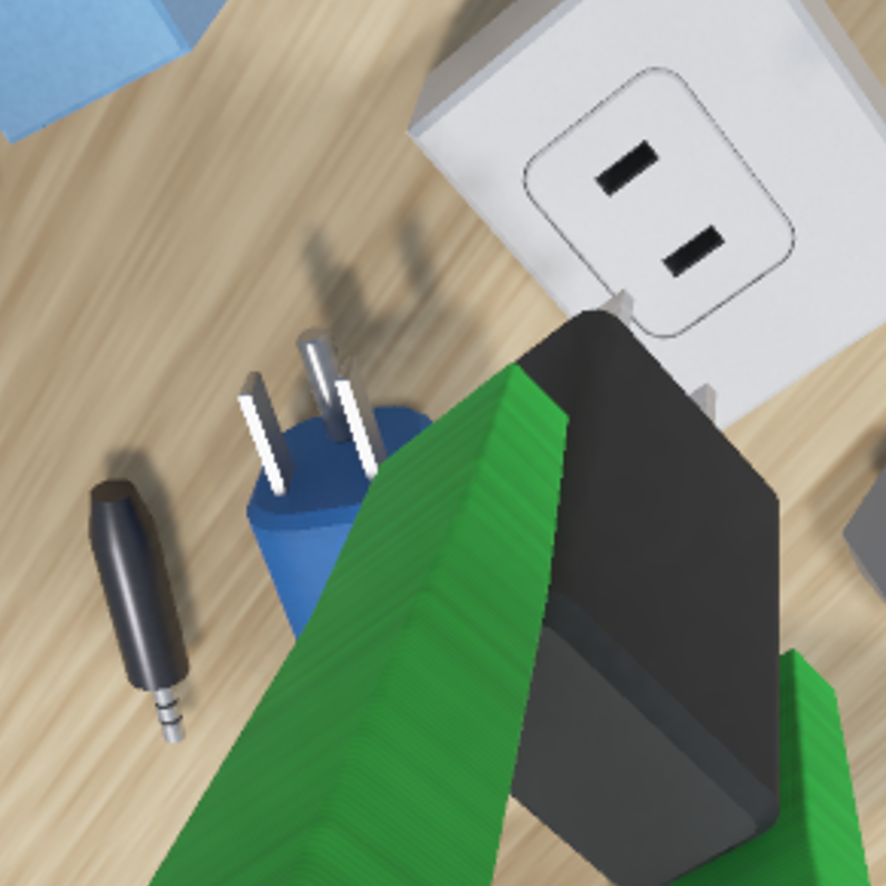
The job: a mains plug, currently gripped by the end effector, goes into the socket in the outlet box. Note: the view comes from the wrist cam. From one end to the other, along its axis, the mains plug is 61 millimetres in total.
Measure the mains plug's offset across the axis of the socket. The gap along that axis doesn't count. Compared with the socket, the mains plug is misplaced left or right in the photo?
Left

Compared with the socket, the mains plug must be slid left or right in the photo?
Right

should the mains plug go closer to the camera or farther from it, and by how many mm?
farther from the camera, 1 mm

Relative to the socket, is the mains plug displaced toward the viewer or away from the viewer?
Toward the viewer

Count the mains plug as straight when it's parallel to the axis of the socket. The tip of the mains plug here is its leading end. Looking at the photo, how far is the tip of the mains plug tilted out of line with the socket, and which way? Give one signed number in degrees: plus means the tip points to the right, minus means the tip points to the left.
3°

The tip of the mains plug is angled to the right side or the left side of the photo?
It is angled to the right side.
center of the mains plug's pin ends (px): (647, 357)
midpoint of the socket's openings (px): (660, 210)
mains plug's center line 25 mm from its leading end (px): (628, 494)
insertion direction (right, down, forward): [0.00, -0.64, 0.77]
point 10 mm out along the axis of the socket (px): (659, 246)
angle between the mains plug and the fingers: 3°
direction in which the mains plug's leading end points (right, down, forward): [0.05, -0.64, 0.77]
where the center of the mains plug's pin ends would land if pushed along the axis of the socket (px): (652, 202)
